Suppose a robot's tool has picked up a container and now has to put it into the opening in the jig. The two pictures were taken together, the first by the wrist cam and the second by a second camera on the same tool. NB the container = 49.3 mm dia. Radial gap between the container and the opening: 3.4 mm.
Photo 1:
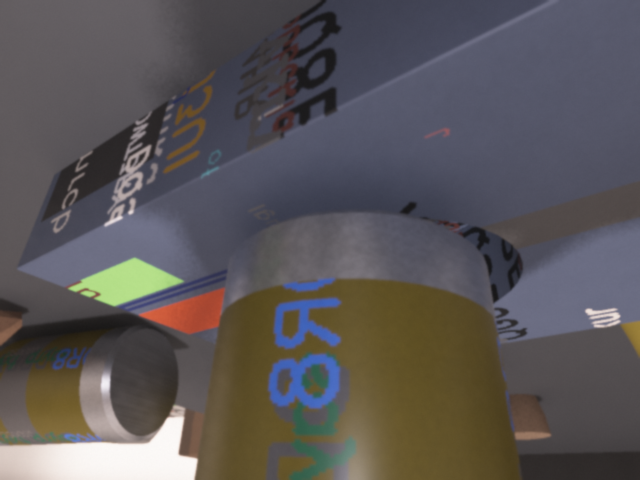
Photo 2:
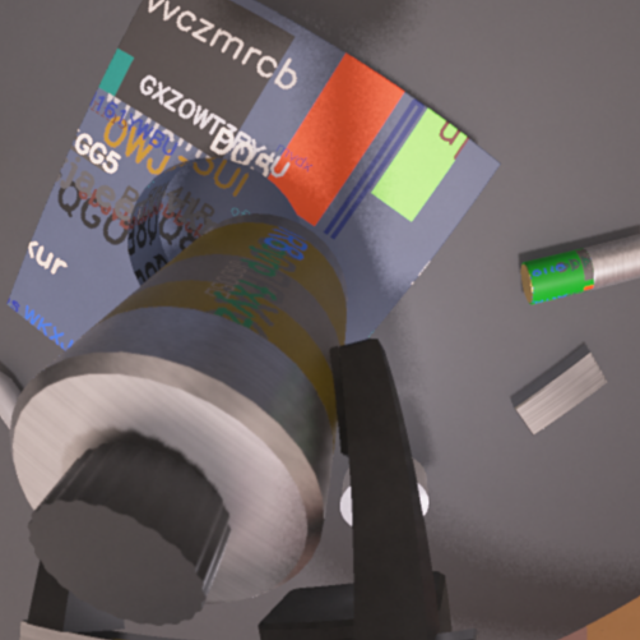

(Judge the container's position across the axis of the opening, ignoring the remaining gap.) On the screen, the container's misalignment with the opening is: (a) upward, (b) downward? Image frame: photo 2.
(b) downward

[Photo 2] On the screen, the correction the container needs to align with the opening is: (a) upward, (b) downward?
(a) upward

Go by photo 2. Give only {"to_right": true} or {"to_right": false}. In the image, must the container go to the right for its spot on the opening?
{"to_right": false}
